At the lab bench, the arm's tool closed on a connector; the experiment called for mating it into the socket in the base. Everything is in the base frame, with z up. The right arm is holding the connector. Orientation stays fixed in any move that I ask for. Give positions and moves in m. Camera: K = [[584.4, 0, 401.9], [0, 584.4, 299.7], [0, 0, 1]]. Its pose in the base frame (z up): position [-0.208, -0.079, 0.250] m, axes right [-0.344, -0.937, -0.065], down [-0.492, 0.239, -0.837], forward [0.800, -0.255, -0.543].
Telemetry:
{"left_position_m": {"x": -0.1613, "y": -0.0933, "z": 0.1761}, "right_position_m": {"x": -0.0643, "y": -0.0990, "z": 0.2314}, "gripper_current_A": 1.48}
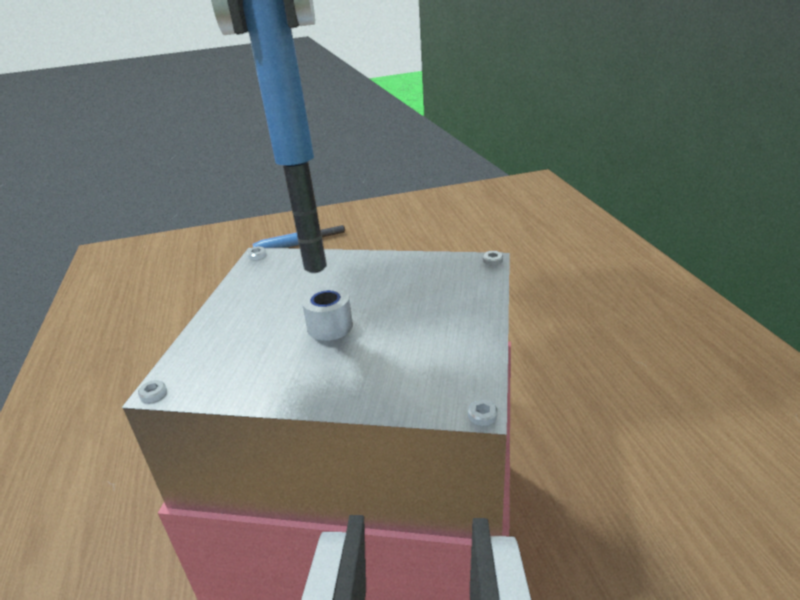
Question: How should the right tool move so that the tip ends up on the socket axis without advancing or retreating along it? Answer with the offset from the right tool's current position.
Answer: {"x": 0.0013, "y": -0.0015, "z": 0.0000}

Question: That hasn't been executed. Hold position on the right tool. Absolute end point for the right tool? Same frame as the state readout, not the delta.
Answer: {"x": -0.0643, "y": -0.0990, "z": 0.2314}
